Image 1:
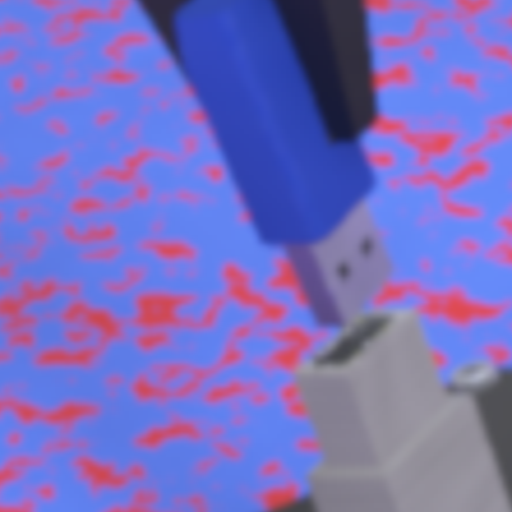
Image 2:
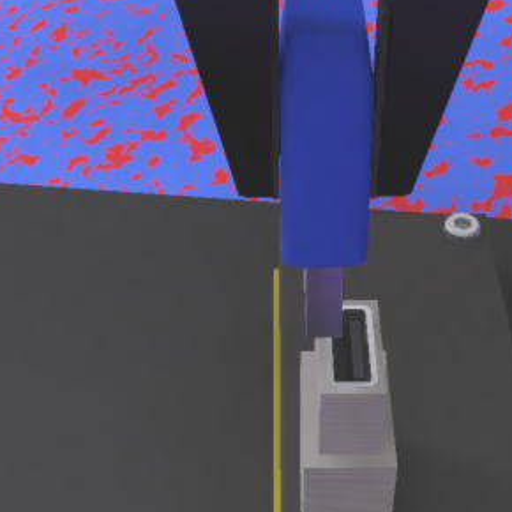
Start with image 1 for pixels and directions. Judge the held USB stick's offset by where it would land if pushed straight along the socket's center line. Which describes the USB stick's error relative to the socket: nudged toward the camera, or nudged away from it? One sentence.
It's nudged toward the camera.

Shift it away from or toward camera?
Away

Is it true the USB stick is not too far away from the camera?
Yes

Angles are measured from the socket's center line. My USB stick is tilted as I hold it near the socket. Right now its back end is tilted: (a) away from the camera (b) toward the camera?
b

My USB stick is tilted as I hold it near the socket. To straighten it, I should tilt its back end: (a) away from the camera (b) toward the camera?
a

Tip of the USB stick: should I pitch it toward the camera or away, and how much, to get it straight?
Toward, 5°

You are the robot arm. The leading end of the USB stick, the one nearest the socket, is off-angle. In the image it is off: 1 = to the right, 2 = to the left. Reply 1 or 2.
1

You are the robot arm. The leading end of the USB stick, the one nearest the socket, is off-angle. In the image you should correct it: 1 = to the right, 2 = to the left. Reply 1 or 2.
2

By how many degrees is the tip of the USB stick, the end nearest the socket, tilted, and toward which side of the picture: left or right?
3° to the right

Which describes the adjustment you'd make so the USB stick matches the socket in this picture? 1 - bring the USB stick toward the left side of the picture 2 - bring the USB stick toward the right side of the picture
1

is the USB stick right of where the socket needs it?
yes

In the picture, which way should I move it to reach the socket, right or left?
left
